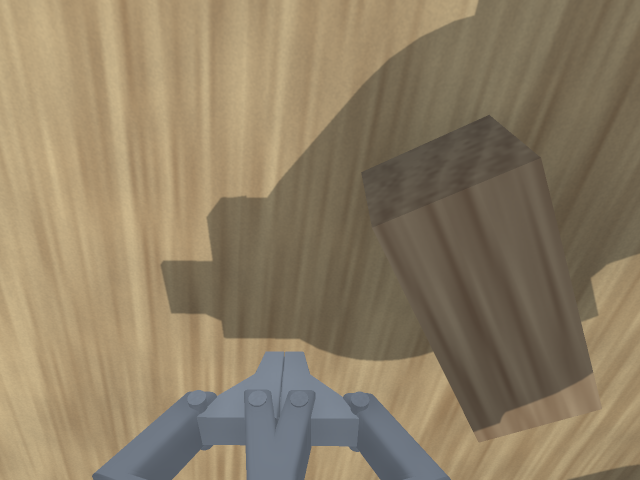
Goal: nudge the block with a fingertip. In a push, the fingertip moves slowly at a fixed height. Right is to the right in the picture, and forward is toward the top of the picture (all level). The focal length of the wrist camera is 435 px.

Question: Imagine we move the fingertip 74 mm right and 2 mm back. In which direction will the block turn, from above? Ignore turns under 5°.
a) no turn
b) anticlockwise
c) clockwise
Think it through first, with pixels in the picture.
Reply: The push goes from (285, 365) to (534, 371).
In the picture, it goes mostly right.
The center of mass is at (483, 292).
The push's line passes below the center of mass.
Pushing right, below the center of mass, turns it counterclockwise.
Answer: b

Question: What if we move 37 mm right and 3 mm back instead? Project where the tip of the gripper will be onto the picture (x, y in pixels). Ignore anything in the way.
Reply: (408, 372)
